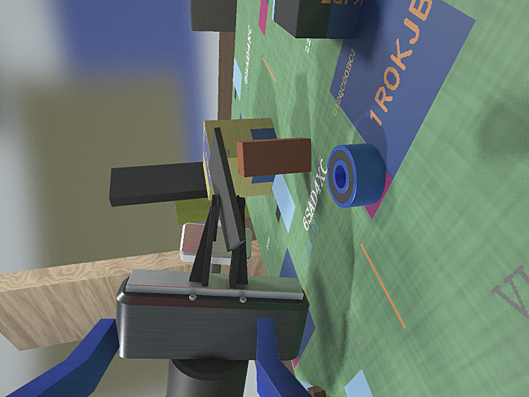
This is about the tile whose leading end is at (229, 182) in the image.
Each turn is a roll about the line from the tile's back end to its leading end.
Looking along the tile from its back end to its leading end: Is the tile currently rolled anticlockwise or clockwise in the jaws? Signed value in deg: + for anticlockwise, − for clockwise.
-17
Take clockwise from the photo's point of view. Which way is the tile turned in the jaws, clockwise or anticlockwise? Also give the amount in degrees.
Anticlockwise, 17 deg
